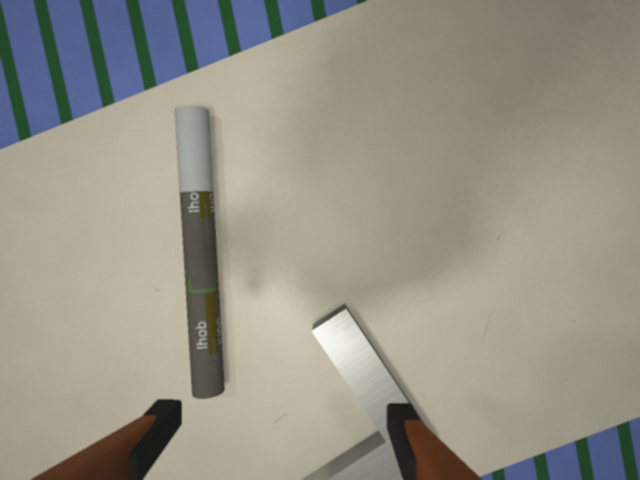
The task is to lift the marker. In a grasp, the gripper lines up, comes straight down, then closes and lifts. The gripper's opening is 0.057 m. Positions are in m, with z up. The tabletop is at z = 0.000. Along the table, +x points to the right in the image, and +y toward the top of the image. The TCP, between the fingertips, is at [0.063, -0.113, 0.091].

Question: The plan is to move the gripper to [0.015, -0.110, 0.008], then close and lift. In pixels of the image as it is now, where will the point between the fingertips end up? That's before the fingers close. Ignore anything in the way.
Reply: [206, 325]

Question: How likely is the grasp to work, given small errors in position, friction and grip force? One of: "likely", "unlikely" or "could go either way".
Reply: could go either way

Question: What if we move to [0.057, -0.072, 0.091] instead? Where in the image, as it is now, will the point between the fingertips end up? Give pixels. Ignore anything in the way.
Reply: [263, 270]

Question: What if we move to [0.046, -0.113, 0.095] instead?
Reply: [221, 421]
